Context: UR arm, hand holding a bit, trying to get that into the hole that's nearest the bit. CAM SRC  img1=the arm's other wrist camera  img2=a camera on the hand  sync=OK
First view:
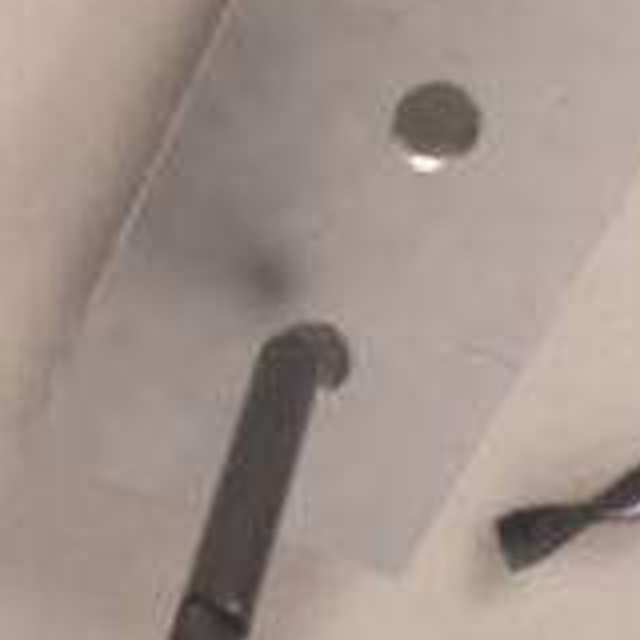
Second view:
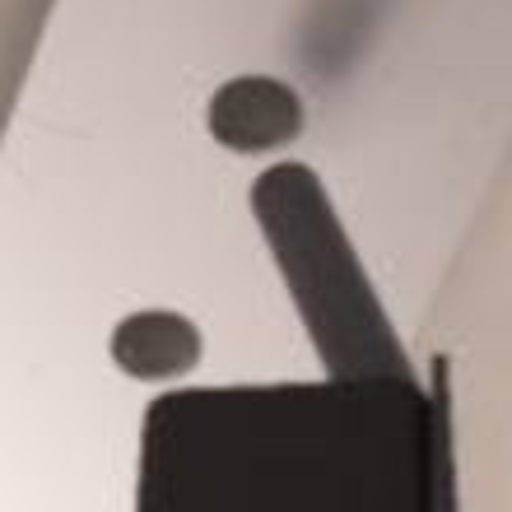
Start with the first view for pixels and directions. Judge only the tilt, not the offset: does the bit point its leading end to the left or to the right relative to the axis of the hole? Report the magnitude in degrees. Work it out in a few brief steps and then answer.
Leading end at (291, 359)
20 mm back along its center line: (231, 562)
If it were straight, that would be at (310, 542)
The difference has a component of 81.6 px to the left
At about 17.52 px/mm, that's 81.6 / 17.52 = 4.7 mm
Its back end leans asin(4.7 / 20) = 14° that way, so its leading end points to the right
Answer: Right, 14°
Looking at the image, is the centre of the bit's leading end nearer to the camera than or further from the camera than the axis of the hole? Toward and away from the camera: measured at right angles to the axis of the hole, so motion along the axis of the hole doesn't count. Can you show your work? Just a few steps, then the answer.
The first view: leading end at (291, 359), hole at (309, 360)
The second view: leading end at (283, 191), hole at (256, 116)
Let g be the gap along the axis, d the offset away from the first view's camera, and s the offset to the right in the first view
s ≈ -1.1 mm
In the first view it looks -0.2 mm out along the axis: 0.52 g + 0.86 d + 0.01 s = -0.2
In the second view it looks 4.2 mm out along the axis: 0.54 g - 0.82 d + 0.16 s = 4.2
Solving: g = 4.1 mm, d = -2.7 mm
Answer: Nearer
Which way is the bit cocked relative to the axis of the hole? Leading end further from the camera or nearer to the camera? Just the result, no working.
Nearer
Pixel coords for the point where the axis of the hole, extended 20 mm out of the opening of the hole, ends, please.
(329, 538)
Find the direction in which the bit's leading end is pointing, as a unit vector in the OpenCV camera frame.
[0.22, -0.71, 0.67]
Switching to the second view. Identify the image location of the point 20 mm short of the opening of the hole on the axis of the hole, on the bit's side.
(254, 323)
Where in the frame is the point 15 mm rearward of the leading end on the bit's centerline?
(346, 322)
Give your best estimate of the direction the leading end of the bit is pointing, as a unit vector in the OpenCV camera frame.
[-0.28, -0.54, 0.79]
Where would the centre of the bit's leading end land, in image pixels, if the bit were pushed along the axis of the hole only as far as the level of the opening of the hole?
(283, 151)
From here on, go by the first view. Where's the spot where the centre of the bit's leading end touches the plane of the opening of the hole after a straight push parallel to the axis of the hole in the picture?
(288, 325)
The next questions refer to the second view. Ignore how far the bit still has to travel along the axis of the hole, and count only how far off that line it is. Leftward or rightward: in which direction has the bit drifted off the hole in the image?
Rightward
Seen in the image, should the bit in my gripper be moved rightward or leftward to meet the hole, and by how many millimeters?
Leftward, 1.6 mm
